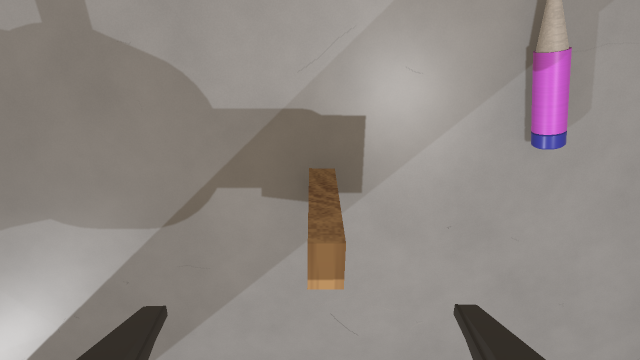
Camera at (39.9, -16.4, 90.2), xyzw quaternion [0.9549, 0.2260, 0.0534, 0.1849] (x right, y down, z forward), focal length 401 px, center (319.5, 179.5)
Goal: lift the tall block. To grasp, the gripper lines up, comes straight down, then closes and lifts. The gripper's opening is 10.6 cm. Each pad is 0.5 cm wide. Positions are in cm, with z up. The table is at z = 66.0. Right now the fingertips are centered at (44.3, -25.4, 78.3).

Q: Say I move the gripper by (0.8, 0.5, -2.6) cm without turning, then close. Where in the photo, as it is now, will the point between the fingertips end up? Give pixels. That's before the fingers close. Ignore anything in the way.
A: (332, 267)

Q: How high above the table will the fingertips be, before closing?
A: 9.7 cm

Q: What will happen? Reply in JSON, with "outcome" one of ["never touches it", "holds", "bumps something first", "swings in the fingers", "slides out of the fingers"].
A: {"outcome": "never touches it"}
